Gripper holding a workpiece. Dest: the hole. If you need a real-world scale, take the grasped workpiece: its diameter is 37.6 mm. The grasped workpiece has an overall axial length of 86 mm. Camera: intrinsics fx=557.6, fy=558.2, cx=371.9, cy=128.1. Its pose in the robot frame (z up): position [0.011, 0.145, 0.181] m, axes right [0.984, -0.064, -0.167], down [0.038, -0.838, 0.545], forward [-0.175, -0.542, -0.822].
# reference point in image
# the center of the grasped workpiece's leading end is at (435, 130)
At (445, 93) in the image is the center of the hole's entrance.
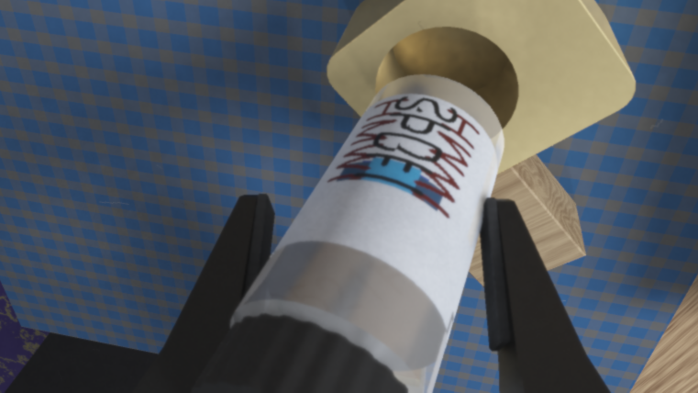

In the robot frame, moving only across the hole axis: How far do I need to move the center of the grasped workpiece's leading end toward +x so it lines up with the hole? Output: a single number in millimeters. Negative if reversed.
2
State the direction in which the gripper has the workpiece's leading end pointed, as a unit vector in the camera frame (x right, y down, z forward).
[0.35, -0.58, 0.74]
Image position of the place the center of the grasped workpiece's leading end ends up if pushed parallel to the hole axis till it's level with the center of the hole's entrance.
(438, 104)
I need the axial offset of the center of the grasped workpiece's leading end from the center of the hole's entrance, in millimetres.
14 mm
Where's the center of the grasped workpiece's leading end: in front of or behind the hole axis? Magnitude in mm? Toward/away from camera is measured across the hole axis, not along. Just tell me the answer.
behind, 4 mm
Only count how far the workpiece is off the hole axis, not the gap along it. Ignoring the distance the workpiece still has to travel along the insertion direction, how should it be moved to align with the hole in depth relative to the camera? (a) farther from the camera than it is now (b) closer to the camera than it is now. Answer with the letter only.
b
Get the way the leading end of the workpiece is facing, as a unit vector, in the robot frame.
[0.20, 0.06, -0.98]
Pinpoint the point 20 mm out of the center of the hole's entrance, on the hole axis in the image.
(440, 131)
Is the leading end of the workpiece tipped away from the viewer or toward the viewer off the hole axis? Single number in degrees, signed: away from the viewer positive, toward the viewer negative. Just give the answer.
-5
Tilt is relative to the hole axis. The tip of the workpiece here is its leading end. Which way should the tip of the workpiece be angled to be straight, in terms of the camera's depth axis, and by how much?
Away from the camera, 5°
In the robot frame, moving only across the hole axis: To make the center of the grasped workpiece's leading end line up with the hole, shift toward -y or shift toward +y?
+y
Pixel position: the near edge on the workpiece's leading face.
(440, 79)
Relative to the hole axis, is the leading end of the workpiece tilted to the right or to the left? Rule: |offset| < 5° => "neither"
right
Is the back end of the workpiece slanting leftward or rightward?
It slants leftward.
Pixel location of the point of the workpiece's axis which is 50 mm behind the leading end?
(369, 272)
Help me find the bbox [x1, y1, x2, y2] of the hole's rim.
[375, 26, 518, 151]
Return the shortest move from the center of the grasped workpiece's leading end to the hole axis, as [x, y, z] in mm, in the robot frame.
[1.9, 3.9, 0.0]
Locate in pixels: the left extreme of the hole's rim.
(375, 84)
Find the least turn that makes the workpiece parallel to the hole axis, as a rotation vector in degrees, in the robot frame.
[-4, 11, 0]
